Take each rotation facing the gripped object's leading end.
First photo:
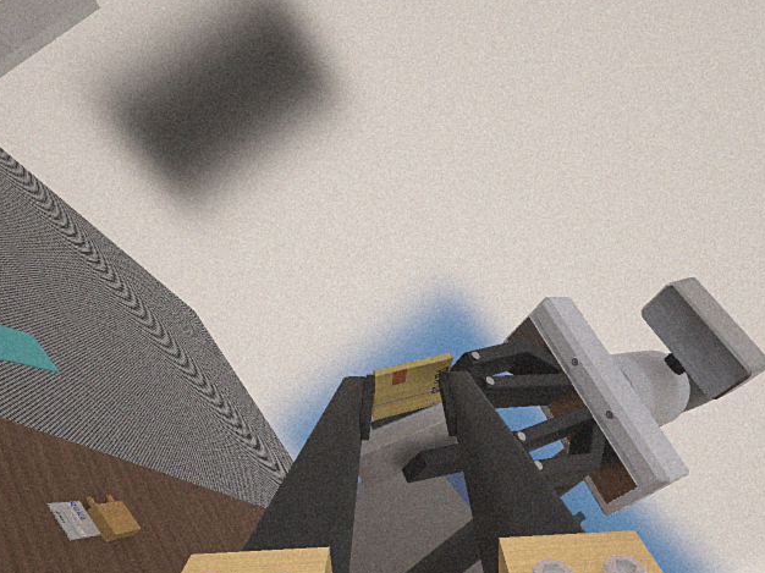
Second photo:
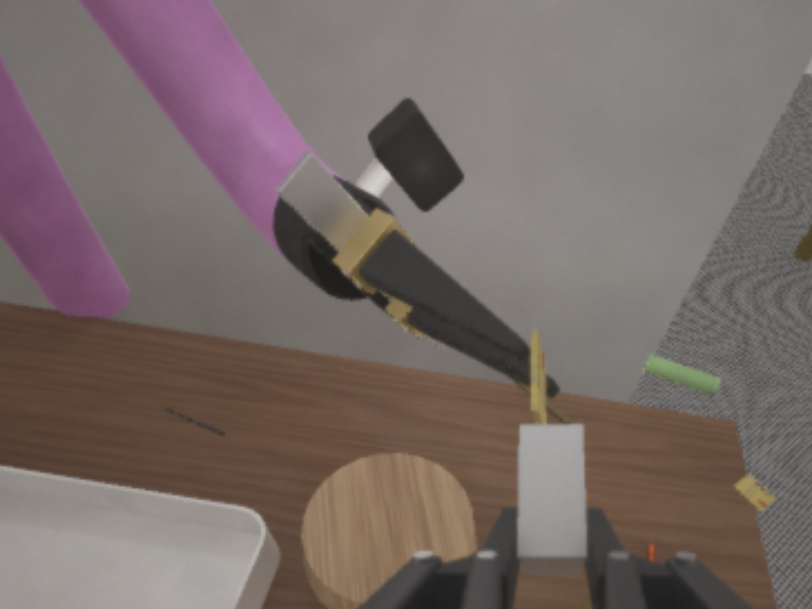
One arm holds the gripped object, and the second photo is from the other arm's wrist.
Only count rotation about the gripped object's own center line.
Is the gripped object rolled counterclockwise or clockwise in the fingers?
Clockwise
